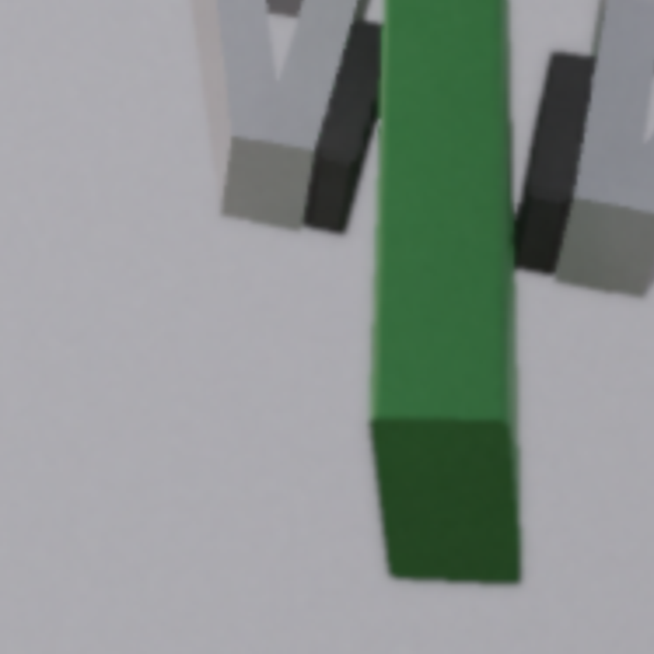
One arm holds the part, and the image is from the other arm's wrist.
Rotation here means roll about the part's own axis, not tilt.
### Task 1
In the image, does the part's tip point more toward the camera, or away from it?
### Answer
toward
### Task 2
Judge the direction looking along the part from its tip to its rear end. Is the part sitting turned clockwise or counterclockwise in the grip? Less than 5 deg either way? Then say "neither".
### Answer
counterclockwise
